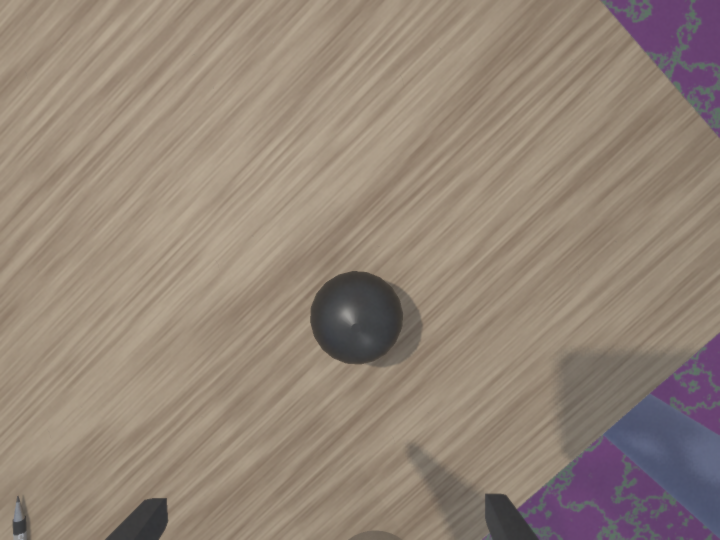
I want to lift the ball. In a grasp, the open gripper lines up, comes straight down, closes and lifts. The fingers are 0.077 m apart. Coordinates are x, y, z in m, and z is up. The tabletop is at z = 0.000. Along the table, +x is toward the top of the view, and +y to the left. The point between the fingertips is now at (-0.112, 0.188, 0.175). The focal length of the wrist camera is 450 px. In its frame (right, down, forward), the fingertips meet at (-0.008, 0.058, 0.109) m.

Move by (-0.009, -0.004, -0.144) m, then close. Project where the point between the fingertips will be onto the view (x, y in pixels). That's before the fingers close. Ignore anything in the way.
(353, 360)

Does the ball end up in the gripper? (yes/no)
no

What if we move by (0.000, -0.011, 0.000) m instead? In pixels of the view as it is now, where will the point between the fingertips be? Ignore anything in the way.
(371, 507)

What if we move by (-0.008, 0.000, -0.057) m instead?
(338, 431)
